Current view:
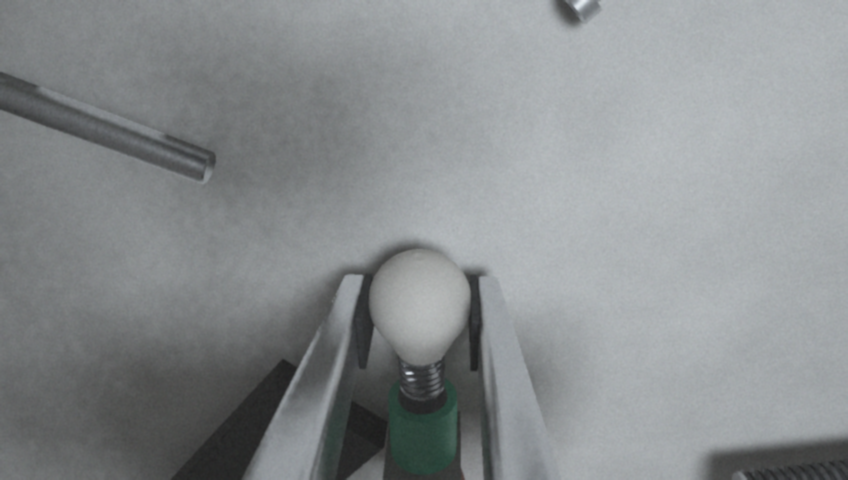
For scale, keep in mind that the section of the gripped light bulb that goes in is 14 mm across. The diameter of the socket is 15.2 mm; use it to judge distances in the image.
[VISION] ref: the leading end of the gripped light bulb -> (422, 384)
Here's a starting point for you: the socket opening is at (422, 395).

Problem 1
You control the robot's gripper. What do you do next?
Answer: It's lined up and straight, so guide it straight in.
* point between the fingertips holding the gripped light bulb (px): (421, 297)
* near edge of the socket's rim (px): (422, 414)
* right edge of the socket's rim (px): (447, 395)
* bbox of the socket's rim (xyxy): [397, 378, 447, 414]
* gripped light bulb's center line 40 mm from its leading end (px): (419, 272)
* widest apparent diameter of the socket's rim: 50 px
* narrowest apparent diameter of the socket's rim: 36 px
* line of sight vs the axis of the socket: 45°
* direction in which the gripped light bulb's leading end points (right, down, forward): [0.01, 0.87, 0.50]
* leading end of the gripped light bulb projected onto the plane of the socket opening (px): (422, 396)
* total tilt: 0°
